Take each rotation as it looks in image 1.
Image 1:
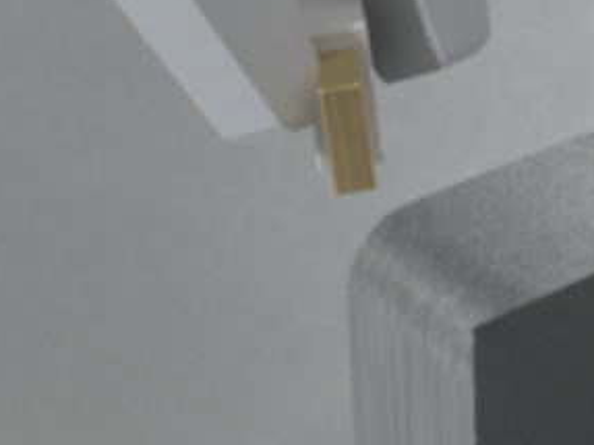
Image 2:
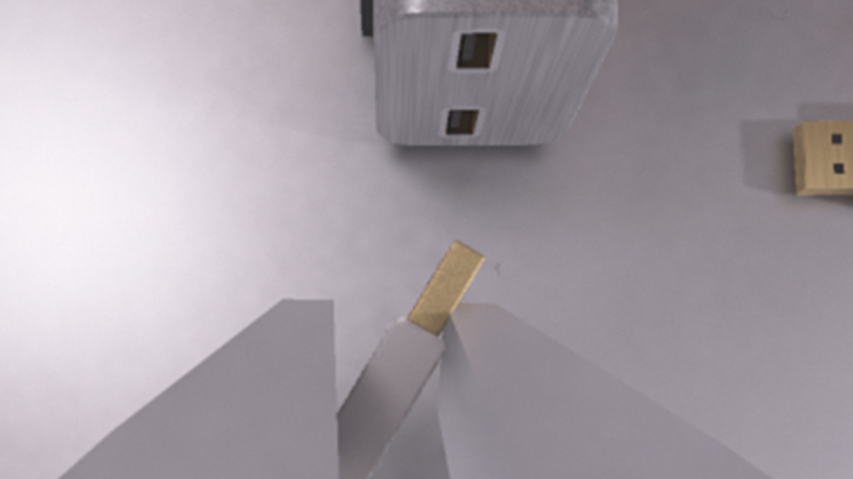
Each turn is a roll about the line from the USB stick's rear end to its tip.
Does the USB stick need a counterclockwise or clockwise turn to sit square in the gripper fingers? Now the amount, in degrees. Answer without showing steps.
Counterclockwise, 3 degrees
